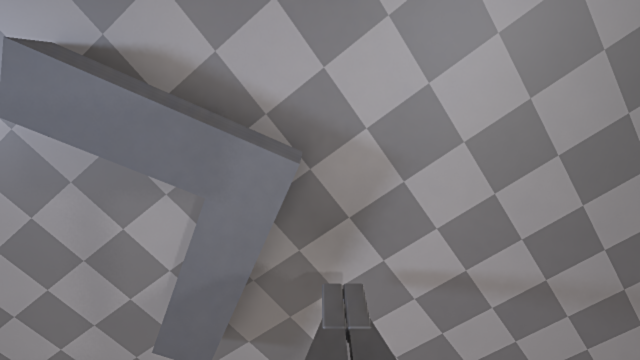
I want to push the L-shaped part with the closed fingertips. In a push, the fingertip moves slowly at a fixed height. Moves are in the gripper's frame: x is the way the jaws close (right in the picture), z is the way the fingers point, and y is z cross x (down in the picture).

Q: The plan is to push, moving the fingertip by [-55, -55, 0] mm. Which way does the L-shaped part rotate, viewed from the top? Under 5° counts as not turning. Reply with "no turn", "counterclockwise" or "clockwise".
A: counterclockwise

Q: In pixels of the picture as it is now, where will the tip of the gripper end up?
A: [210, 181]

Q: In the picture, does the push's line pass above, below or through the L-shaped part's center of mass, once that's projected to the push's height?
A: Above it
